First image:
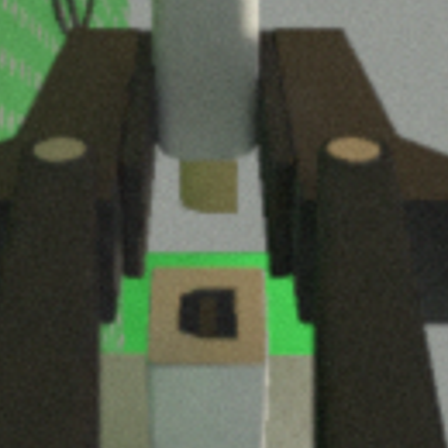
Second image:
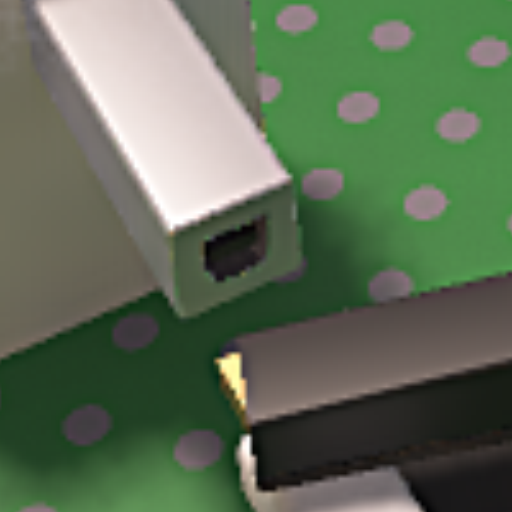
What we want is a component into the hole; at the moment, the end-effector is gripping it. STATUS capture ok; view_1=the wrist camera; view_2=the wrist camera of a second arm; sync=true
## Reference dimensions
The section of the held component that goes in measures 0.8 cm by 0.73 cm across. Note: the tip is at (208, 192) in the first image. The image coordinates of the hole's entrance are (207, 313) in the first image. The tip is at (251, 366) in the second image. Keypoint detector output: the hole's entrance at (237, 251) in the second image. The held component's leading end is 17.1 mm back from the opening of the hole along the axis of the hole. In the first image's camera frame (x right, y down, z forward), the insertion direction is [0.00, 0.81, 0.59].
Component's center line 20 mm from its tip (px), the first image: (206, 74)
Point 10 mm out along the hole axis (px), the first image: (207, 263)
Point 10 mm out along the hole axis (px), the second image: (271, 305)
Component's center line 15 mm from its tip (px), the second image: (306, 459)
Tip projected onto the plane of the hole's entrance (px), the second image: (193, 269)
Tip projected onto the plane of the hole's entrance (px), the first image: (208, 279)
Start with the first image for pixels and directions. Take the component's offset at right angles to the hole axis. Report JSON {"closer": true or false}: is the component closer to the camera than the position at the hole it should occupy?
{"closer": false}
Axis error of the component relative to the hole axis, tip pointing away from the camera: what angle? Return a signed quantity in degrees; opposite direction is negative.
0.2
